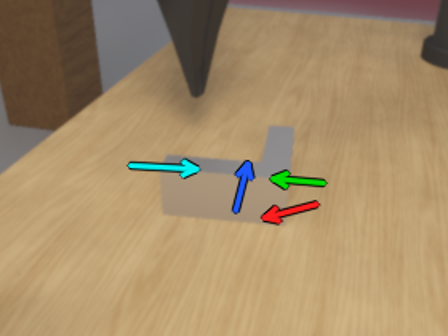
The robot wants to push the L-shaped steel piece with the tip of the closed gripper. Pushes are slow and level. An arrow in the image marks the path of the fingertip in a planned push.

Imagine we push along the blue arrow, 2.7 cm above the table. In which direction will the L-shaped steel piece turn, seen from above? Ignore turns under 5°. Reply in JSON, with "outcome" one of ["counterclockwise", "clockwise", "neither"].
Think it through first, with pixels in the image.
The push goes from [235, 210] to [247, 163].
In the image, it goes mostly up.
The center of mass is at [248, 179]. Projected to the push's height, it's at [249, 163].
The push's line passes through the center of mass.
Pushing up, through the center of mass, slides it with almost no turn.
Answer: {"outcome": "neither"}
